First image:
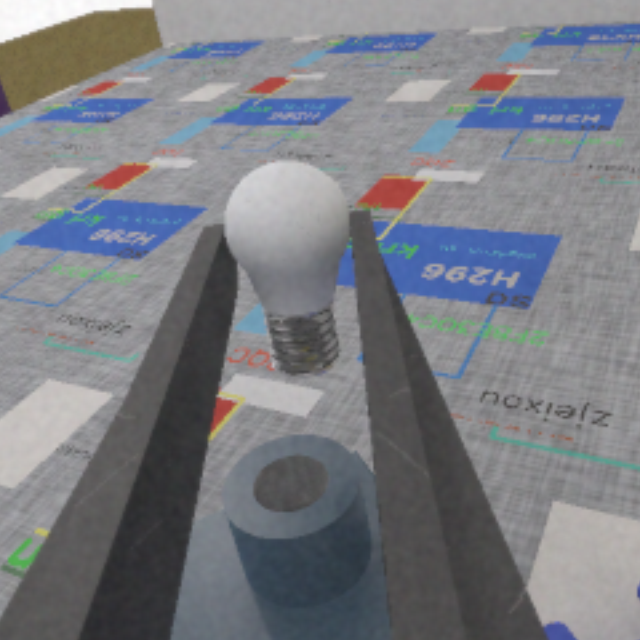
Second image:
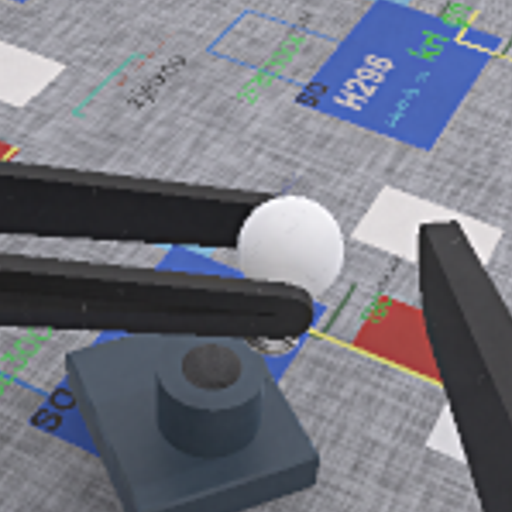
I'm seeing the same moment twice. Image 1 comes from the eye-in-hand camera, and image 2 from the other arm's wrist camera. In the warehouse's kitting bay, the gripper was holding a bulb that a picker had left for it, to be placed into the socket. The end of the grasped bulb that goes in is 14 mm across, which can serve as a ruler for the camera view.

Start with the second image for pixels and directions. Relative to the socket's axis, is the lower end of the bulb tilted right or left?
Left
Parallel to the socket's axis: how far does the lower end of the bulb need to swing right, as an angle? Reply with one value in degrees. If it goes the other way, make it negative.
+4
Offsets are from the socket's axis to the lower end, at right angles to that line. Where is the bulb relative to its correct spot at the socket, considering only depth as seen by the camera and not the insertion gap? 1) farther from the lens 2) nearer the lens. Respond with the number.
2
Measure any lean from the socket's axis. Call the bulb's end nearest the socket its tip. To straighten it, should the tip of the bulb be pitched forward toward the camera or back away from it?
The tip should be pitched forward toward the camera.
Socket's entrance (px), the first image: [290, 482]
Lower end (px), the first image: [306, 360]
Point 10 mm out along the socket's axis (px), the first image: [281, 444]
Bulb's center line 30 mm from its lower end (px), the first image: [287, 218]
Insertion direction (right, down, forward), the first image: [0.15, 0.85, 0.51]
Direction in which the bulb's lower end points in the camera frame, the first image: [0.10, 0.89, 0.45]
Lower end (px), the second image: [270, 334]
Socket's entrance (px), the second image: [211, 366]
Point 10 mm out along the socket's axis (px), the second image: [213, 339]
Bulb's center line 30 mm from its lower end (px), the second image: [291, 245]
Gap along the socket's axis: 19 mm
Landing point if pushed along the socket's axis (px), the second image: [263, 387]
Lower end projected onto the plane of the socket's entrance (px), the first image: [321, 434]
